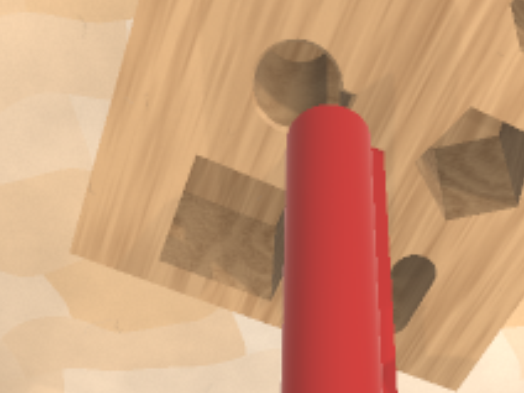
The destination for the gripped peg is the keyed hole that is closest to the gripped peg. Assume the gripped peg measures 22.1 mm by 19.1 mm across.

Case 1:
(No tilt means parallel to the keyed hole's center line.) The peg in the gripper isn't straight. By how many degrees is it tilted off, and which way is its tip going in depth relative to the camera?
12°, tip toward the camera
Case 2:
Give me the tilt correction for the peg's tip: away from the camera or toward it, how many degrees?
Away from the camera, 12°
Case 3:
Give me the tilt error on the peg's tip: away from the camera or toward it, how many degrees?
Toward the camera, 12°
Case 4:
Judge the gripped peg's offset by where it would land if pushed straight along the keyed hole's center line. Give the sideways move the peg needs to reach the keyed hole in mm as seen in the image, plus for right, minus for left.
-7.8 mm
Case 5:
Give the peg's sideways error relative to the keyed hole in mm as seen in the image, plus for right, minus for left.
+7.8 mm
